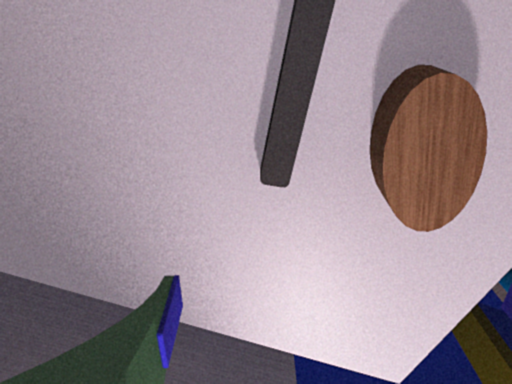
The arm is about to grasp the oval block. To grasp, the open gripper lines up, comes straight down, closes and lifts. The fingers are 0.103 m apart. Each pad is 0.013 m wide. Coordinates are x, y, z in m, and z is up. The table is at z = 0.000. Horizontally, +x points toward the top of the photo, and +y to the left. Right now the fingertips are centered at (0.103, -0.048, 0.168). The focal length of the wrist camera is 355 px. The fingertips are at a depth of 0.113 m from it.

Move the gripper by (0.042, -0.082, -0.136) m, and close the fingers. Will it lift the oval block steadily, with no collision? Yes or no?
No

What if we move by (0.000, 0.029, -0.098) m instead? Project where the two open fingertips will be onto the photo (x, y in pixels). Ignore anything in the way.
(162, 164) and (346, 164)

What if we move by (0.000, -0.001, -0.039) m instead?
(202, 222) and (452, 223)

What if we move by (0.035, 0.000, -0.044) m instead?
(194, 136) and (465, 136)
